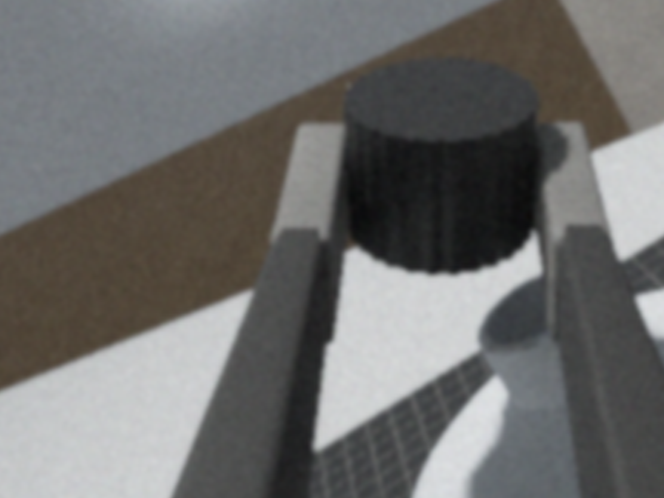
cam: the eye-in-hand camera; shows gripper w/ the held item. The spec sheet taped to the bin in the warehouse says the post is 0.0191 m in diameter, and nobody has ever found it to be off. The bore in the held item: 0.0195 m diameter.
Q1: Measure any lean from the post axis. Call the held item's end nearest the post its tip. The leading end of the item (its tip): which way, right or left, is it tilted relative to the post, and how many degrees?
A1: Left, 26°
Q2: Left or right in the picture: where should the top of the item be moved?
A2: Left
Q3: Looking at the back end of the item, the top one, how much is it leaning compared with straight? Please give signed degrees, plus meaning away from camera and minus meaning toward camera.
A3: -15°
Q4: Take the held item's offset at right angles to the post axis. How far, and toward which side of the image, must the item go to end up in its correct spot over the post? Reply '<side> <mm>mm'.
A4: right 5.4mm
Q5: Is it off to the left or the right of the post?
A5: left
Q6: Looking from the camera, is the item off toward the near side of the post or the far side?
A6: Far side
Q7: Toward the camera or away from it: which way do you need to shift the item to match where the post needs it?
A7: Toward
